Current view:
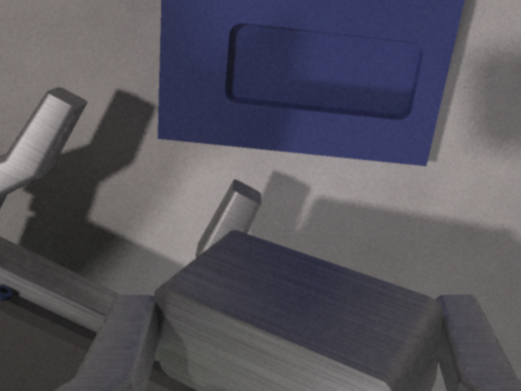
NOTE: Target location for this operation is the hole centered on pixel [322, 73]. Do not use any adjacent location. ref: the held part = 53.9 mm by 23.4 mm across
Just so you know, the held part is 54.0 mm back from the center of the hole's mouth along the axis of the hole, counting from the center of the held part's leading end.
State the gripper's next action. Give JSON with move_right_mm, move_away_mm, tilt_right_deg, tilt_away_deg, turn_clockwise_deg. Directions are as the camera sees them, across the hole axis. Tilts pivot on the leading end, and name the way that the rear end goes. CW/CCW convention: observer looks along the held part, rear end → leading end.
{"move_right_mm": 4.4, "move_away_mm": -35.3, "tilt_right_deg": 30, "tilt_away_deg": 6, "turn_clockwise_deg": 7}
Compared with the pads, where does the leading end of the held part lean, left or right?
right
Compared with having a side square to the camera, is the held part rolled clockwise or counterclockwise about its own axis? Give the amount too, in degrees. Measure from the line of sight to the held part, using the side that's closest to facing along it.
counterclockwise, 29 deg
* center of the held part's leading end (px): (324,303)
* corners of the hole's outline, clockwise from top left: (230,21), (425,43), (409,121), (224,101)
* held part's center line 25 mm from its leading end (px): (264,376)
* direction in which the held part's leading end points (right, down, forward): [0.50, -0.30, 0.81]
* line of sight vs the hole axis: 21 deg
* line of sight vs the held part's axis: 45 deg
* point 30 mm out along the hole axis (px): (327,117)
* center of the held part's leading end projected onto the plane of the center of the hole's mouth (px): (316,181)
